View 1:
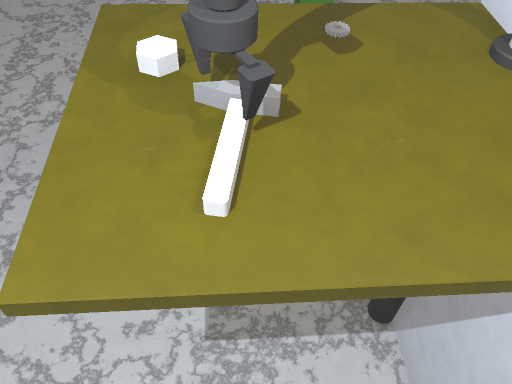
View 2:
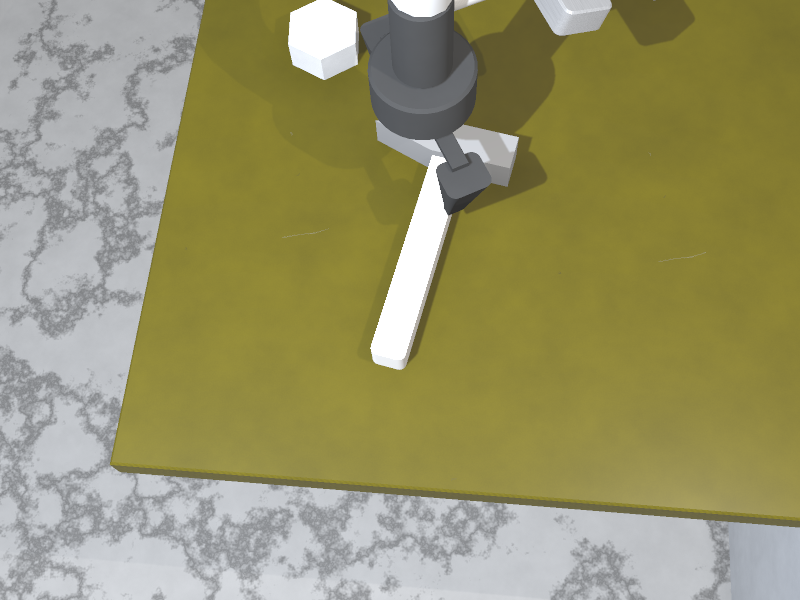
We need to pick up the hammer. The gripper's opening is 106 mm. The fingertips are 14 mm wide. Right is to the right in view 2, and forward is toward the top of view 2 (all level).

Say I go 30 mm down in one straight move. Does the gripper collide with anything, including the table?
Yes
